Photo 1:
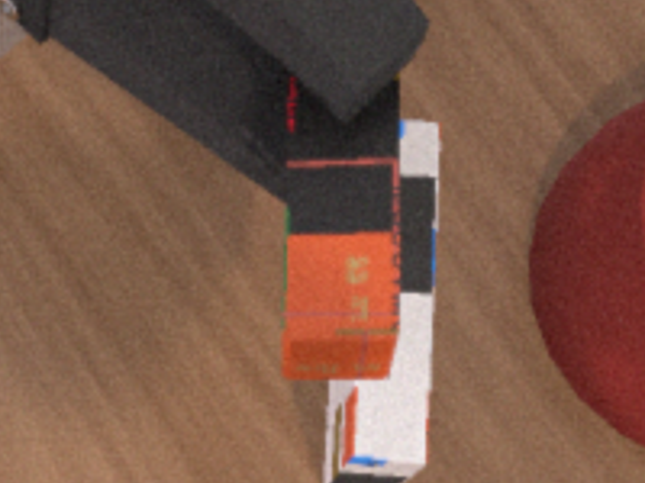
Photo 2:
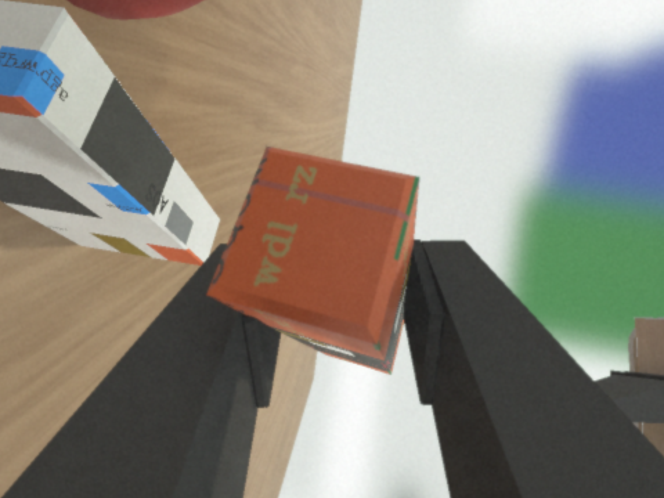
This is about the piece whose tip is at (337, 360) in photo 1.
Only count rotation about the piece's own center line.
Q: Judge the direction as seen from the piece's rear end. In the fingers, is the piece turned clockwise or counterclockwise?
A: Clockwise
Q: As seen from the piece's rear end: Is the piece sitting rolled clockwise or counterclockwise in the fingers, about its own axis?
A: Clockwise
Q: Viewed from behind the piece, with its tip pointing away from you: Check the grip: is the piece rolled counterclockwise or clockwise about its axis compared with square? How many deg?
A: Clockwise, 17 degrees
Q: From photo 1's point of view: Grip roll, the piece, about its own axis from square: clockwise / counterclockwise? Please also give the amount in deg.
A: Counterclockwise, 17 degrees
